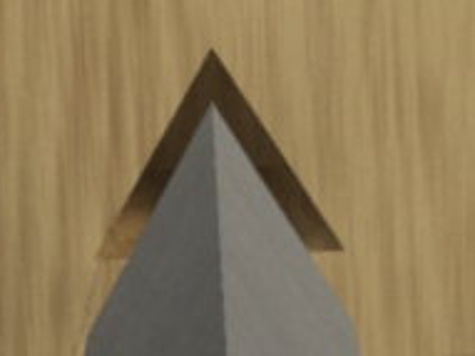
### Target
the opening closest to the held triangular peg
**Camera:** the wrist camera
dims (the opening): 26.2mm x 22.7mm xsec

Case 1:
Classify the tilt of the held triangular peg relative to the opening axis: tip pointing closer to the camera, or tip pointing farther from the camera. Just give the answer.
Farther

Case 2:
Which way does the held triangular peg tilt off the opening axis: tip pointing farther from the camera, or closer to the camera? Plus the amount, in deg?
Farther, 5°

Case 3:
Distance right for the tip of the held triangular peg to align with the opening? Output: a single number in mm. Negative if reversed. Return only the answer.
-0.1

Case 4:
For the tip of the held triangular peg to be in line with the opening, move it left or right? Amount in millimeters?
Left, 0.1 mm

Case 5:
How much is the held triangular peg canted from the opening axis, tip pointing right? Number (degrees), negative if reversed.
-2

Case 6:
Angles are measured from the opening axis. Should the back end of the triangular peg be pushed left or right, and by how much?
Left, 2°

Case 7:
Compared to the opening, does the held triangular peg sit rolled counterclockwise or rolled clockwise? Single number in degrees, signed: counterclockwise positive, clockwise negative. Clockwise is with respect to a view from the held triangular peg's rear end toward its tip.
0

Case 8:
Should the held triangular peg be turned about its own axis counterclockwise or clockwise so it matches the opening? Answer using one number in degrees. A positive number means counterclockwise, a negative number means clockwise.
0

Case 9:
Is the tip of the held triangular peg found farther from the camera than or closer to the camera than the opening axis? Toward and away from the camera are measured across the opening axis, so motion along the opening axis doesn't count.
Closer

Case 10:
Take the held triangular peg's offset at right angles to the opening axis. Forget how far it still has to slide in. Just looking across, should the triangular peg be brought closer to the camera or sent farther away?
farther away
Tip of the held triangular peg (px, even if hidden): (217, 248)
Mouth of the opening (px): (217, 187)
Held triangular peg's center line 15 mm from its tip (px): (221, 331)
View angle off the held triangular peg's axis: 24°
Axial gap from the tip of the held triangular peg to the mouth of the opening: 13.1 mm
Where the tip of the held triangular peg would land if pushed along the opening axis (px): (218, 180)
